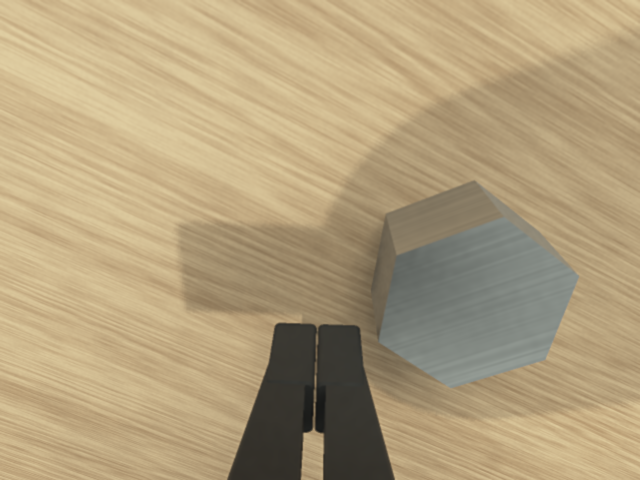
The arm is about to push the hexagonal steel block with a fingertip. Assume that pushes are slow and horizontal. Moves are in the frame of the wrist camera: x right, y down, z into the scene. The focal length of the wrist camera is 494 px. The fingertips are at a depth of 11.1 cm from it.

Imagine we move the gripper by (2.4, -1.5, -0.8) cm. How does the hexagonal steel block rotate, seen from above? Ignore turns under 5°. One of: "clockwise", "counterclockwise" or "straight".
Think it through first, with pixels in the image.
The push goes from (316, 346) to (430, 280).
In the image, it goes mostly right.
The center of mass is at (462, 284).
The push's line passes above the center of mass.
Pushing right, above the center of mass, turns it clockwise.
Answer: clockwise

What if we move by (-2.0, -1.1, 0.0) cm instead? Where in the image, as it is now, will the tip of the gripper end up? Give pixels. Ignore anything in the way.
(228, 299)

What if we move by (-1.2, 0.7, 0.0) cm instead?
(262, 375)
